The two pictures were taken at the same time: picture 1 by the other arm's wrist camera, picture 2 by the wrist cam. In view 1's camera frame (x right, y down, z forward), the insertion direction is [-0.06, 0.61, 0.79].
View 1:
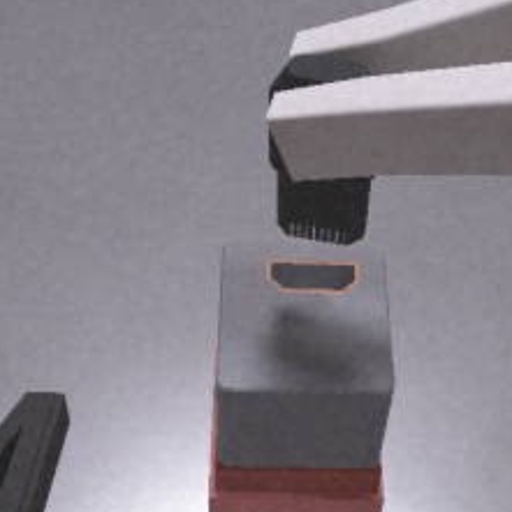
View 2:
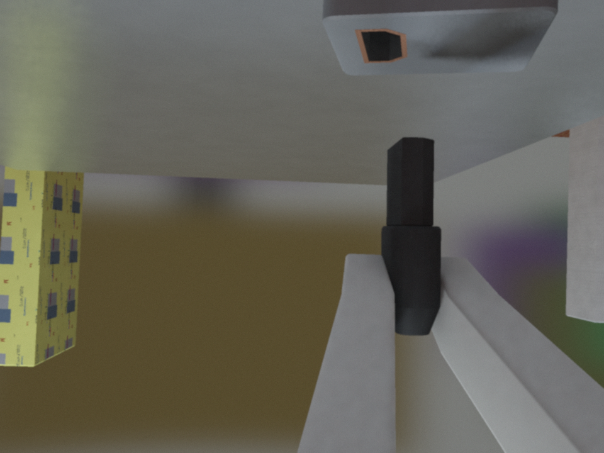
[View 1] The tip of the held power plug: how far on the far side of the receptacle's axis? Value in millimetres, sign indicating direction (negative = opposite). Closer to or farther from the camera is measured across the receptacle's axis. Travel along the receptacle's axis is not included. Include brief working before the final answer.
View 1: tip at [320, 229], receptacle at [313, 276]
View 2: tip at [410, 143], receptacle at [383, 46]
Let g be the gap along the axis, d the offset away from view 1's camera, and s the offset to the right in view 1
s ≈ 0.7 mm
In view 1 it looks 9.9 mm out along the axis: 0.69 g + 0.73 d = 9.9
In view 2 it looks 20.0 mm out along the axis: 0.94 g - 0.33 s = 20.0
Solving: g = 21.5 mm, d = -6.8 mm
Final answer: -6.8
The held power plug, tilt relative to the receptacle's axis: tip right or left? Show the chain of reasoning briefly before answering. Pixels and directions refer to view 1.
Tip at [320, 229]
30 mm back along its center line: [326, 114]
If it were straight, that would be at [331, 112]
The difference has a component of 5.7 px left
At about 5.43 px/mm, that's 5.7 / 5.43 = 1.0 mm
Its tail end leans asin(1.0 / 30) = 2° that way, so its tip points right
Final answer: Right
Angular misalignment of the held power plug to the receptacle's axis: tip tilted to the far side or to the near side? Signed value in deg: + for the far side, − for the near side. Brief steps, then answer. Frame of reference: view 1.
Tip at [320, 229]
30 mm back along its center line: [326, 114]
If it were straight, that would be at [331, 112]
The difference has a component of 2.1 px to the near side
At about 3.42 px/mm, that's 2.1 / 3.42 = 0.6 mm
Its tail end leans asin(0.6 / 30) = 1° that way, so its tip points to the far side
Final answer: +1
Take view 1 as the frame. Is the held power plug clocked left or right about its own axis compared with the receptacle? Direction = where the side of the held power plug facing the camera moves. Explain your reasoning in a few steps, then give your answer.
Across its tip, its midline runs from [277, 222] to [364, 236]
Matched to the receptacle, that would run from [276, 229] to [364, 229]
So it's rolled about 12° left
Final answer: Left
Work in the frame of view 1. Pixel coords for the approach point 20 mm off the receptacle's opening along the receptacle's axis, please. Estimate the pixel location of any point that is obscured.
[319, 212]
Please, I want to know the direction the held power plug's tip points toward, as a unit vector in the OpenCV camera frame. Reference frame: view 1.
[-0.03, 0.60, 0.80]
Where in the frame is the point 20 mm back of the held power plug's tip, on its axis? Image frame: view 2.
[409, 236]
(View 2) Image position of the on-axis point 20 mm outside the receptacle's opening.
[380, 137]
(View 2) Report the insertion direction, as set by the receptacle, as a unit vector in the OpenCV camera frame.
[0.04, -1.00, 0.04]
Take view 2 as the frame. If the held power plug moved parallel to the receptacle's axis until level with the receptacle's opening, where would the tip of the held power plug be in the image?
[413, 45]
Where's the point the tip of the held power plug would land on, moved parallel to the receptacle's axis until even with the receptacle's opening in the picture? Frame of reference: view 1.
[314, 298]
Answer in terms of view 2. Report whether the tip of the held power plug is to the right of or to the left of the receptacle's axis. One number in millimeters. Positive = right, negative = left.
+6.6
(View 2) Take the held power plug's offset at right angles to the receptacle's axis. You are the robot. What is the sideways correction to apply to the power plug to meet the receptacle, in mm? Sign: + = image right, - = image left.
-6.6 mm
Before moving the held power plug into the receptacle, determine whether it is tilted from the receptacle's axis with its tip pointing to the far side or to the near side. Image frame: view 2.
Near side
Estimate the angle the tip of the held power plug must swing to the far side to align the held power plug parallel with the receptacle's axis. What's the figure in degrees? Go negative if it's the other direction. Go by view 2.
+2
